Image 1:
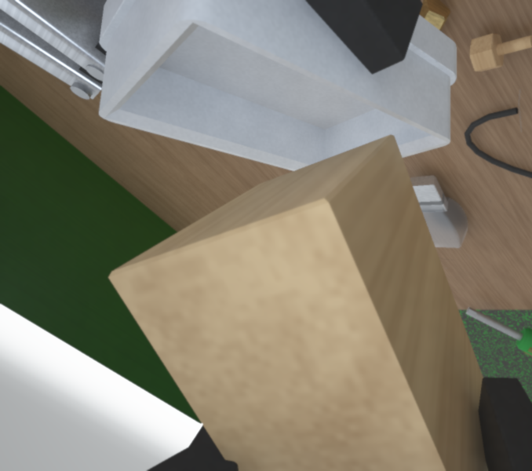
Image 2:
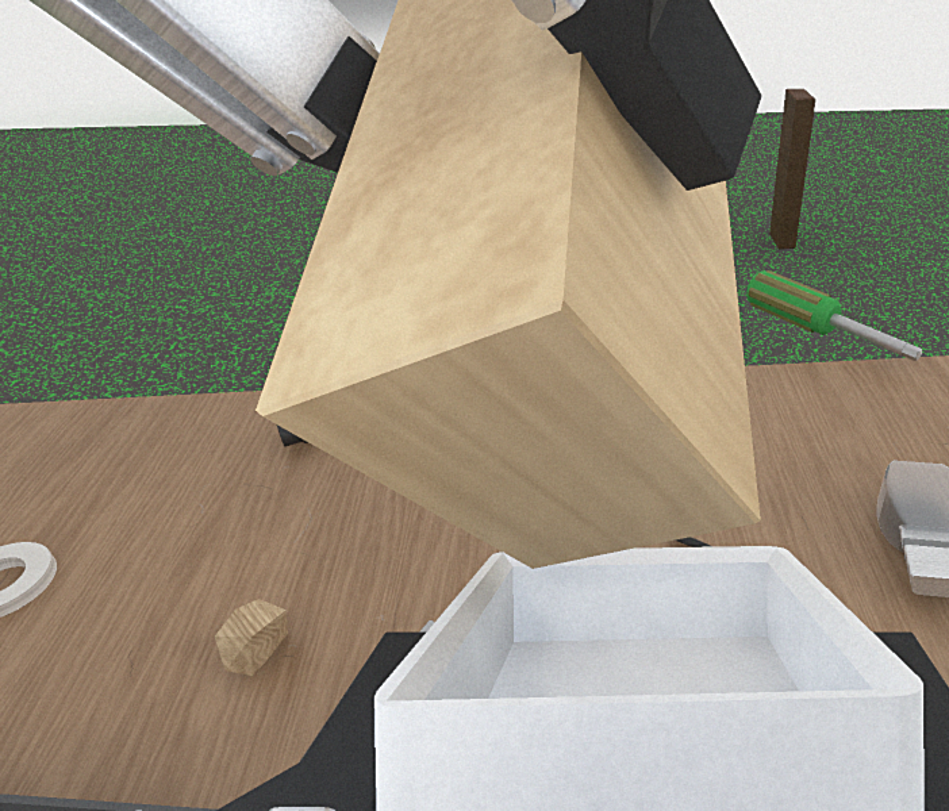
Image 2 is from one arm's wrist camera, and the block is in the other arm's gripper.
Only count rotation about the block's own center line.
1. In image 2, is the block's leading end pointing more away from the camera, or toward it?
Toward
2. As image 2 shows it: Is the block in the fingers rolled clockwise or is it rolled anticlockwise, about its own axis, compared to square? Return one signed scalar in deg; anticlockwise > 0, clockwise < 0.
-11
